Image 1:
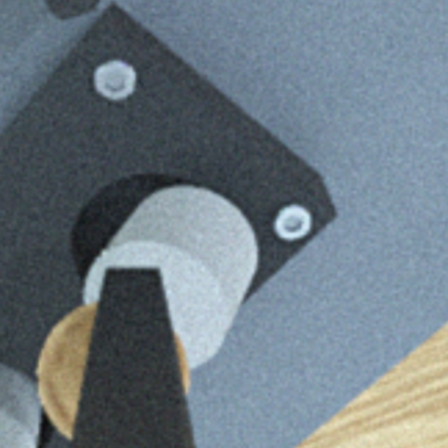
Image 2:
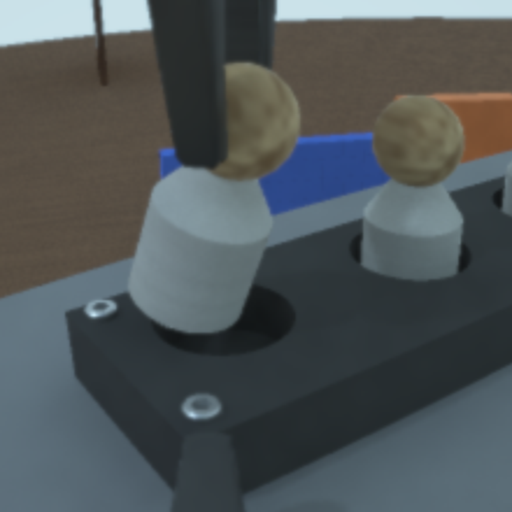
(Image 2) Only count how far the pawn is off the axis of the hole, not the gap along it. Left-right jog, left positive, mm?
-7.1 mm
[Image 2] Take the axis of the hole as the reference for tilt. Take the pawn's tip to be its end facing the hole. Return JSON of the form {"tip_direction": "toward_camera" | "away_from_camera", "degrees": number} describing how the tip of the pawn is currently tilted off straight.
{"tip_direction": "away_from_camera", "degrees": 8}
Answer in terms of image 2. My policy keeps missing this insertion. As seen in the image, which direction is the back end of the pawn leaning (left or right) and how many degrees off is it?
Right, 17 degrees
